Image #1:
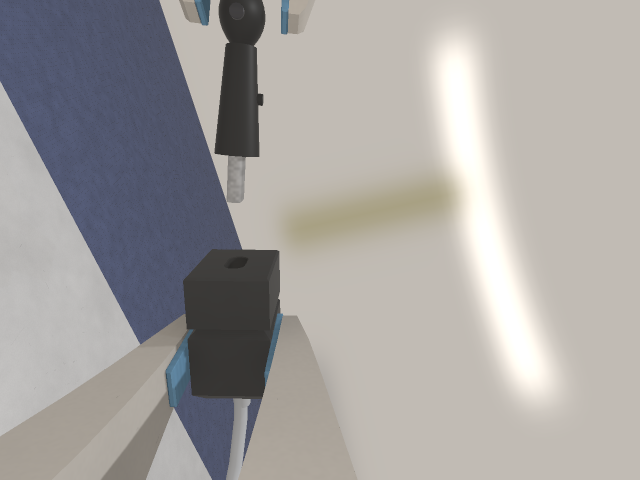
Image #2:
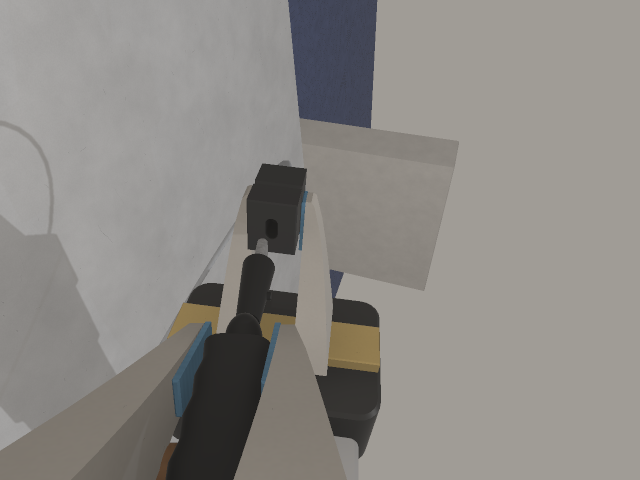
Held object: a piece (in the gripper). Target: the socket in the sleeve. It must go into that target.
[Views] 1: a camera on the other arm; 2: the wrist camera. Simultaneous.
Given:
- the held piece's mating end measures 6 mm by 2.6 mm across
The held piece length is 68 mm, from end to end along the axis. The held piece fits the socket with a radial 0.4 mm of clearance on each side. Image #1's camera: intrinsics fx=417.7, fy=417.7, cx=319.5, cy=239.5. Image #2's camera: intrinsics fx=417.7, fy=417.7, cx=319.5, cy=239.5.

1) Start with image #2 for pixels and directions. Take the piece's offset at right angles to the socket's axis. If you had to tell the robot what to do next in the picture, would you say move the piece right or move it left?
I'd say move it right.
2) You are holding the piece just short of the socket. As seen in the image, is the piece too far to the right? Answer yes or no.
No
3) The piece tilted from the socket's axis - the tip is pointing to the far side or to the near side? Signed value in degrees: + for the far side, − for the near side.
1.9
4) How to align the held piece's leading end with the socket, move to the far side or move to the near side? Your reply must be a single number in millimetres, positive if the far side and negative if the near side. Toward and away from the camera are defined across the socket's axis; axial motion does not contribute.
2
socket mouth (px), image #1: (236, 262)
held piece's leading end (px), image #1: (235, 200)
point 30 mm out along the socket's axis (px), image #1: (229, 90)
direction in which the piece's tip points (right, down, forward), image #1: [-0.09, 0.97, 0.24]
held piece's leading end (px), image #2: (262, 247)
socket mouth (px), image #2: (271, 229)
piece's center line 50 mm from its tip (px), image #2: (224, 432)
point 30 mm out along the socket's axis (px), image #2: (247, 305)
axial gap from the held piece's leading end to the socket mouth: 11 mm
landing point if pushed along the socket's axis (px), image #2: (270, 222)
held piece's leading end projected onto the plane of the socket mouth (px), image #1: (237, 258)
